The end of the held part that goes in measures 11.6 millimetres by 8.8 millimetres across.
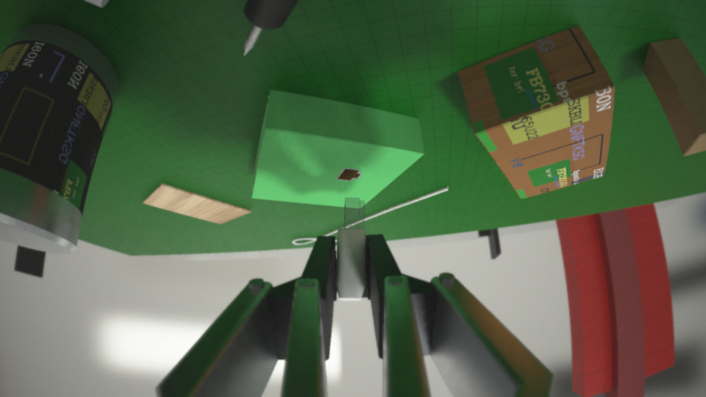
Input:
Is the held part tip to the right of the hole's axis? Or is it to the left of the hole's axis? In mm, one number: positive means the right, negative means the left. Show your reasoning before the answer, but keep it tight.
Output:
Tip at (352, 202), hole at (348, 174)
Gap along the axis ≈ 15.9 mm
Pushed straight in, it lands at (351, 170)
Its miss has a component of 3.5 px to the right
Scale that way ≈ 2.08 px/mm
Offset = 3.5 / 2.08 = 1.7 mm
So: +1.7
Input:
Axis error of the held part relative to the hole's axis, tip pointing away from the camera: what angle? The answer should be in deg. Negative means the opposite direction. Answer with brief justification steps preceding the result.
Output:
If it were straight, the held part would be seen about 70° from end-on
It's seen about 68° from end-on
Its back end leans 70 - 68 = 2° nearer to the camera, so its tip points further from the camera
So: +2
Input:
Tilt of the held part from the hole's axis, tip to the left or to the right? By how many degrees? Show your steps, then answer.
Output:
Tip at (352, 202)
30 mm back along its center line: (350, 267)
If it were straight, that would be at (354, 267)
The difference has a component of 3.7 px to the left
At about 2.34 px/mm, that's 3.7 / 2.34 = 1.6 mm
Its back end leans asin(1.6 / 30) = 3° that way, so its tip points to the right
So: right, 3°
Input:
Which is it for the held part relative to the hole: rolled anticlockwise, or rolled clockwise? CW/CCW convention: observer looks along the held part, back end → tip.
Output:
anticlockwise
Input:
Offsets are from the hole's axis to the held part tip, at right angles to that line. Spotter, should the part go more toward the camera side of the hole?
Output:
No
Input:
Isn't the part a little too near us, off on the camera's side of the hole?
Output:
Yes
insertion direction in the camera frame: [-0.03, -0.93, 0.35]
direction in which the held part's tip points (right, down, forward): [0.02, -0.92, 0.39]
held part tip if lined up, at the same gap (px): (348, 205)
